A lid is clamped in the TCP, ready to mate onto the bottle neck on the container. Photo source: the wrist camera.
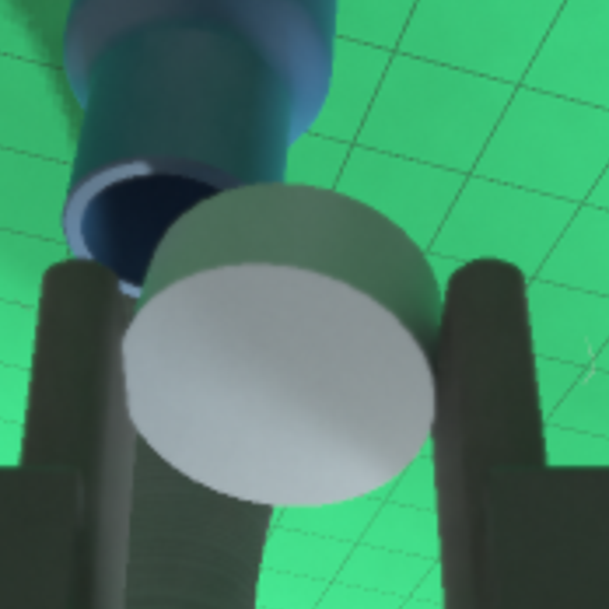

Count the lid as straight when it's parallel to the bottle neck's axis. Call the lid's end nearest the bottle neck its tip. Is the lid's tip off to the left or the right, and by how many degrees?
The right, 6°
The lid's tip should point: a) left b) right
a
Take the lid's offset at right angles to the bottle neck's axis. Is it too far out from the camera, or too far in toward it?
Too far in toward the camera, 3.3 mm.
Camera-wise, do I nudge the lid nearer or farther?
farther
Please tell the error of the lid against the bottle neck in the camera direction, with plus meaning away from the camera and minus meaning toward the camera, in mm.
-3.3 mm
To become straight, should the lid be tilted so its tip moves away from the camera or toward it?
It should be tilted so its tip moves toward the camera.
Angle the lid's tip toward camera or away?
toward
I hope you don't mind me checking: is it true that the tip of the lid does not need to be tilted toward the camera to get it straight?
No
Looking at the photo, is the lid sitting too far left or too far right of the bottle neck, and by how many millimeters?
Too far right, 12.4 mm
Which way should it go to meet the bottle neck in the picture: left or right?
Left
